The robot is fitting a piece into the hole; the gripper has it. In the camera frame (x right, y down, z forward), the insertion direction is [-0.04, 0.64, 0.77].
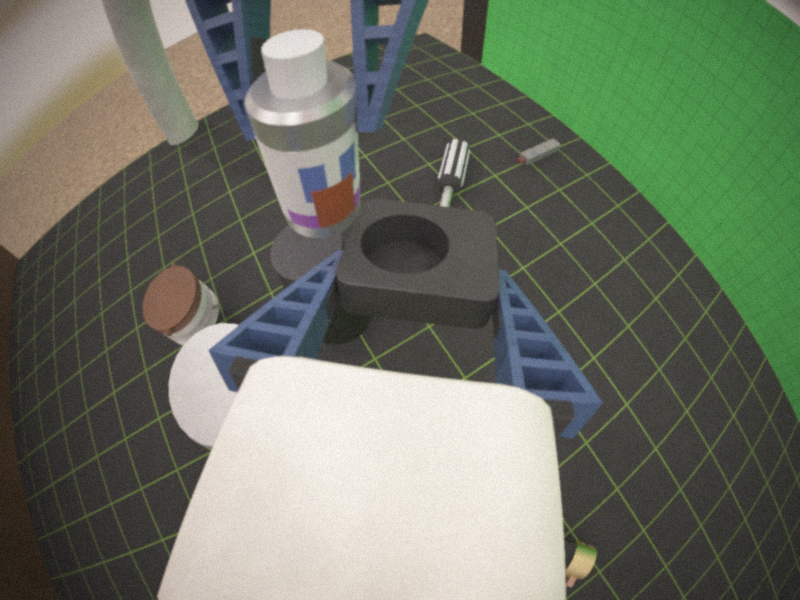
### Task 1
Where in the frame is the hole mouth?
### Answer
(405, 241)
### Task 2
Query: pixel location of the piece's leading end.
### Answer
(322, 207)
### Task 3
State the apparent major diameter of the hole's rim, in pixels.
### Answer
89 px
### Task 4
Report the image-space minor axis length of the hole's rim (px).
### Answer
59 px
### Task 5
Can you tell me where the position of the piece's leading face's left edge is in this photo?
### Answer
(290, 210)
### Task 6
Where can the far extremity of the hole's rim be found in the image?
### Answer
(400, 214)
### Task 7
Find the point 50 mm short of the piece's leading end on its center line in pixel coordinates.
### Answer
(302, 102)
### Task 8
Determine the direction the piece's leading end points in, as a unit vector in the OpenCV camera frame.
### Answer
[-0.08, 0.35, 0.93]
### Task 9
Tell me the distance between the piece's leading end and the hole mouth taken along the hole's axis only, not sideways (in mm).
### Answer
11.3 mm
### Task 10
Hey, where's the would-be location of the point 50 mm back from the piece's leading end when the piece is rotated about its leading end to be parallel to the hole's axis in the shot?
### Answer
(307, 77)
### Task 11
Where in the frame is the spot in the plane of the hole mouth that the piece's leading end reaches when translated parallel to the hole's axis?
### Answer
(326, 230)
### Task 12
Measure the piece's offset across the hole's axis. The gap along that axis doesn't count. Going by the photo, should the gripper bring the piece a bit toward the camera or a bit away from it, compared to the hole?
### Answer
A bit toward the camera, 9.6 mm.
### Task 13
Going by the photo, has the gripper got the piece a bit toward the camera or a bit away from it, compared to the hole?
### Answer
A bit away from the camera, 9.6 mm.
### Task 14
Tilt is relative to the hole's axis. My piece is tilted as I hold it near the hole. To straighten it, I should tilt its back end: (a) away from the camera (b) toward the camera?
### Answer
a
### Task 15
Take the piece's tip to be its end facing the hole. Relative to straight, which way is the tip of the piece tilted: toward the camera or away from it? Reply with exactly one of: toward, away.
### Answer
away
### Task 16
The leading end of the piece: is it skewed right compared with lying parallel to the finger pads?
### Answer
no
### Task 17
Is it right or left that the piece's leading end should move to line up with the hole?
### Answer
right
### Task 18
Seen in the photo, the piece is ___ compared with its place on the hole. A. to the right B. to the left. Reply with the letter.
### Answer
B
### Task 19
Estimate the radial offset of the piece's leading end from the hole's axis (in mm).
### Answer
31.8 mm
